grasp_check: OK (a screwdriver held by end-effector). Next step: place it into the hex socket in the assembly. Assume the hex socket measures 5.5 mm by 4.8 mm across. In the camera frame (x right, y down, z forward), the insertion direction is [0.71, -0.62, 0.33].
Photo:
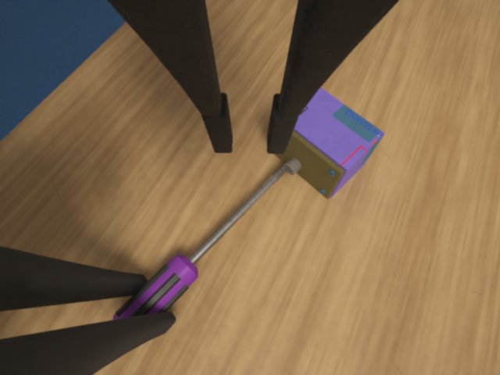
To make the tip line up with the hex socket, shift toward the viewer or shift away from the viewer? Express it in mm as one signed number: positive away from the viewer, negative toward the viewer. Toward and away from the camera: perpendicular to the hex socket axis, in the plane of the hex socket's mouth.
-0.3
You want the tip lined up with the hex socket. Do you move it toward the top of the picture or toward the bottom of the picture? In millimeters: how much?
2.4 mm down
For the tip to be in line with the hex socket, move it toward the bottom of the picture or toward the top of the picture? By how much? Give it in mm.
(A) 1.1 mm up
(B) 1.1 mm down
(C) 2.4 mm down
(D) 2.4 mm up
C
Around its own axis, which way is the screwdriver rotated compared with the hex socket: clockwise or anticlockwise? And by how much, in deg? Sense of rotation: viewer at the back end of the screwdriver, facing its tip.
Can't tell exactly from this view: probably between 20 degrees clockwise and 43 degrees anticlockwise. A closer look or another angle would help.
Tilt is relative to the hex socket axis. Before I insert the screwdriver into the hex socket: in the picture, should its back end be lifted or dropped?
Lifted
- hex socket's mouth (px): (288, 169)
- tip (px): (284, 168)
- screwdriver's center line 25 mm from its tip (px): (259, 193)
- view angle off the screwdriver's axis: 63 degrees
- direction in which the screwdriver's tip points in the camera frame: [0.67, -0.65, 0.35]
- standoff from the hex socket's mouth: 1.3 mm
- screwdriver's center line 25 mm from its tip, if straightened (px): (257, 192)
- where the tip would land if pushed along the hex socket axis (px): (286, 167)
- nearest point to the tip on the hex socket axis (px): (287, 171)
